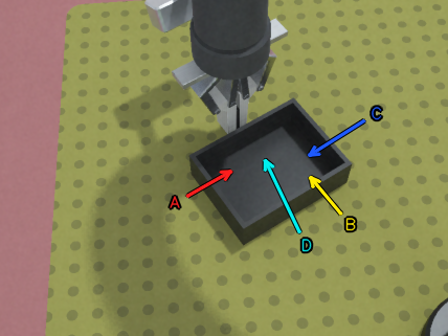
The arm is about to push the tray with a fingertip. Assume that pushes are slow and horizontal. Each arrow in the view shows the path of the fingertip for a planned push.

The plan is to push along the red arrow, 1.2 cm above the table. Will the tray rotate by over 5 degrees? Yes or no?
Yes
